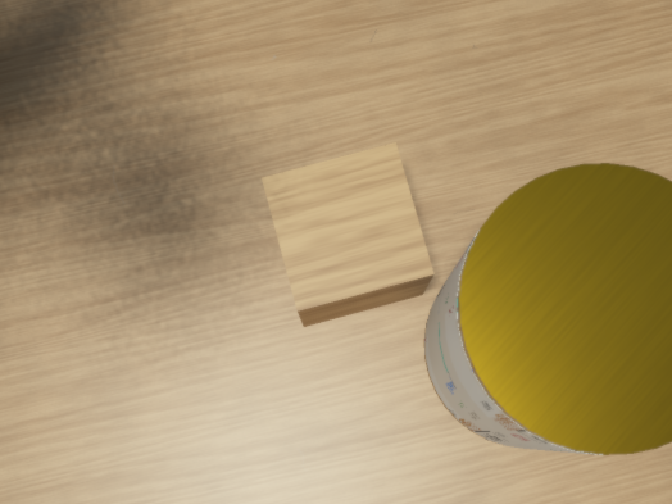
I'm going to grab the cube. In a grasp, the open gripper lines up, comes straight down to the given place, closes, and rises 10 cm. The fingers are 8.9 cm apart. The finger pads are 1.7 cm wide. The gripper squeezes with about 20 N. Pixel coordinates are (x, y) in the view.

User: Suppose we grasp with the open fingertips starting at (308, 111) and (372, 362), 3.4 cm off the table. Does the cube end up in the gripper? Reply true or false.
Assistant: true
